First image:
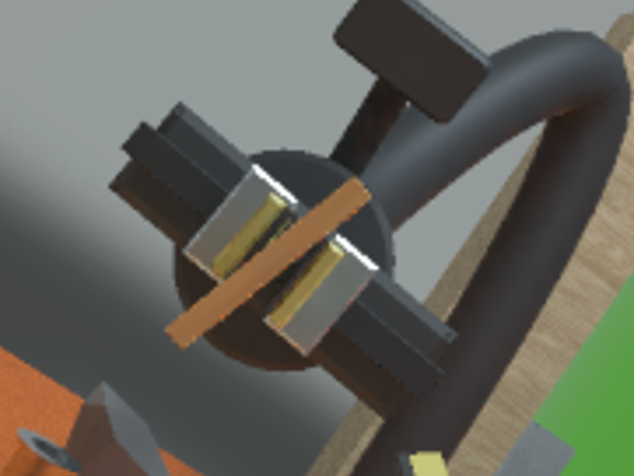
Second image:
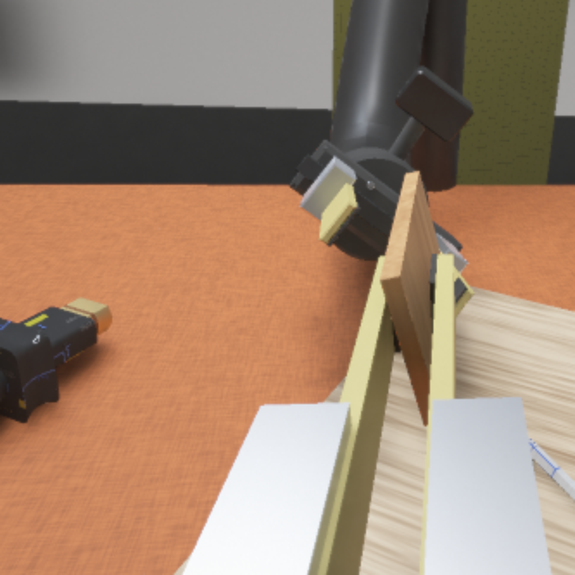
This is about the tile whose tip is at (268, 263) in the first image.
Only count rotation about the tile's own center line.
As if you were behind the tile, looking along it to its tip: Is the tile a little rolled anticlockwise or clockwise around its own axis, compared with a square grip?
anticlockwise
